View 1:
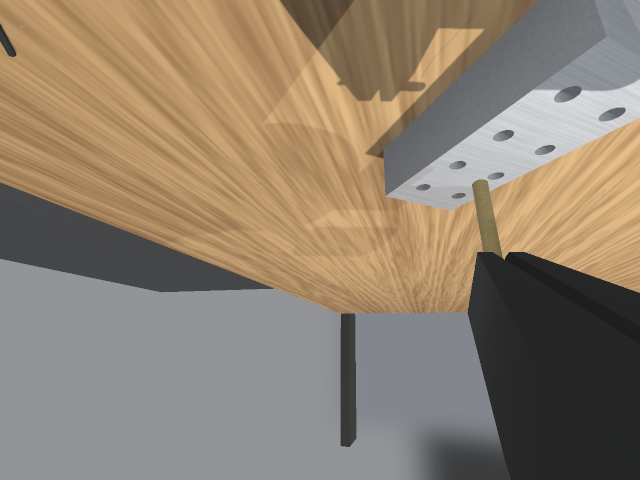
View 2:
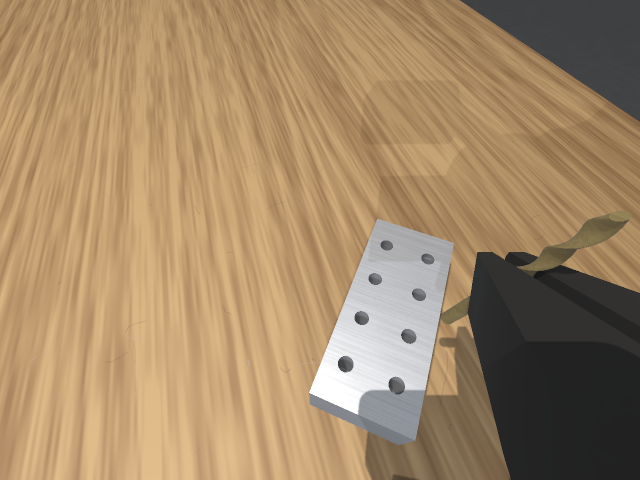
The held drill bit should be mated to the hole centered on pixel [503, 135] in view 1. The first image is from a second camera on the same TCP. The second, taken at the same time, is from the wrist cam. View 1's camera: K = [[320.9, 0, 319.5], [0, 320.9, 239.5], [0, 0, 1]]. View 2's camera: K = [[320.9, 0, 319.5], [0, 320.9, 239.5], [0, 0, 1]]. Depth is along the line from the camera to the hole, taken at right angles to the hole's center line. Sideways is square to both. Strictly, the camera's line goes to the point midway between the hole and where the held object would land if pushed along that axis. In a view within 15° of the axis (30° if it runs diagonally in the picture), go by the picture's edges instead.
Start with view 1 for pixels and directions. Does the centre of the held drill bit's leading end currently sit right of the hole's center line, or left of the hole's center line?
left

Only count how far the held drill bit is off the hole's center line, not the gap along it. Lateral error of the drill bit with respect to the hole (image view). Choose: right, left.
Left

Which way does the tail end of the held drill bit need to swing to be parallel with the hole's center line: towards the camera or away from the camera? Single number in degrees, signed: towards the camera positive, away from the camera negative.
-8

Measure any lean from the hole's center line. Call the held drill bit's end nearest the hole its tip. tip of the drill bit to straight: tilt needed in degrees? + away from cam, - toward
-8°

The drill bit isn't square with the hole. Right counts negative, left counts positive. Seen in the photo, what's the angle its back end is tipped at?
-2°
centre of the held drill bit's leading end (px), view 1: (479, 182)
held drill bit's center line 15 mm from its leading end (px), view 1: (487, 228)
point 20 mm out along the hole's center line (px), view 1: (514, 195)
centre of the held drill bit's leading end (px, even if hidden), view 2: (446, 318)
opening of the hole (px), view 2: (408, 336)
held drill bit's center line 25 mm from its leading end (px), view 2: (486, 295)
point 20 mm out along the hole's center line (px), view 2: (424, 315)
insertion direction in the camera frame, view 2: [-0.02, 0.58, 0.81]
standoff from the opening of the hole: 16 mm
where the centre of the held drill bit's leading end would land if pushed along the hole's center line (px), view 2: (432, 334)
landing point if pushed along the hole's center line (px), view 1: (472, 136)

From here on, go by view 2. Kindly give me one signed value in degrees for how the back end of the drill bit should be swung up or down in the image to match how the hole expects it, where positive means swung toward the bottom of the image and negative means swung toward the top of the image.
-8°
